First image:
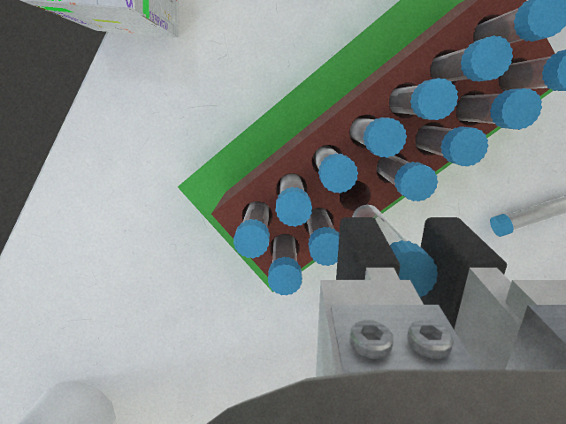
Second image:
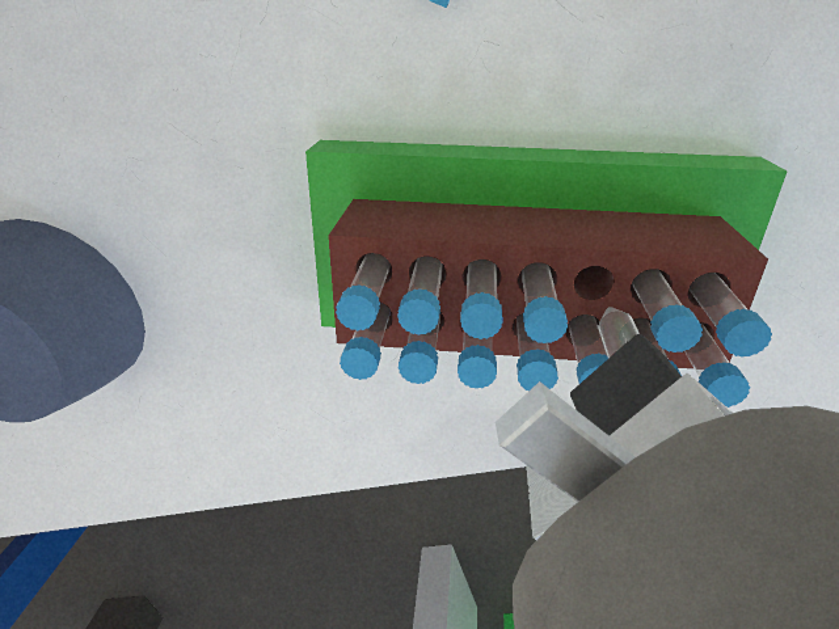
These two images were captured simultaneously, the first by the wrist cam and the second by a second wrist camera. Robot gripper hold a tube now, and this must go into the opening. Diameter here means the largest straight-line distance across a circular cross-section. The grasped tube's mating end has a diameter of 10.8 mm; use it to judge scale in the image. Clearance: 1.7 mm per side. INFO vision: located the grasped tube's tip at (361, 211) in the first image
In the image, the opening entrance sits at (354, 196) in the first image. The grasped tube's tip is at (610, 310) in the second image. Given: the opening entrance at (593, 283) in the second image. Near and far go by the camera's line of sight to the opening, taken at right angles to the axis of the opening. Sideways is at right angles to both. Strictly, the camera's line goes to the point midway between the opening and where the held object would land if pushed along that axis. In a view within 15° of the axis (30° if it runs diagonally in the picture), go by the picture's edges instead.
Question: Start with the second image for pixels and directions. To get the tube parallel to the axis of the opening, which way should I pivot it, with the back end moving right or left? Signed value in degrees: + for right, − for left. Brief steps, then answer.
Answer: Tip at (610, 310)
10 mm back along its center line: (616, 326)
If it were straight, that would be at (616, 325)
The difference has a component of 0.3 px left
At about 3.3 px/mm, that's 0.3 / 3.3 = 0.1 mm
Its back end leans asin(0.1 / 10) = 1° that way, so its tip points right
=> 1
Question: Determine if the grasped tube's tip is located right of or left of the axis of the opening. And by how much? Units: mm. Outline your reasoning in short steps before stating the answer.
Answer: Tip at (610, 310), opening at (593, 283)
Gap along the axis ≈ 20.4 mm
Pushed straight in, it lands at (598, 283)
Its miss has a component of 4.9 px right
Scale that way ≈ 2.85 px/mm
Offset = 4.9 / 2.85 = 1.7 mm
=> Right, 1.7 mm
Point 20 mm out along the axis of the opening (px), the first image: (364, 208)
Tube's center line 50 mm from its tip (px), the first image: (399, 261)
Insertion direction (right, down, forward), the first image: [0.00, -0.29, 0.96]
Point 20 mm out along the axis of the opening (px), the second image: (604, 310)
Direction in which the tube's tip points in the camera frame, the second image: [0.11, -0.51, 0.85]
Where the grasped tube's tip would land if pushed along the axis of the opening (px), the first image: (351, 198)
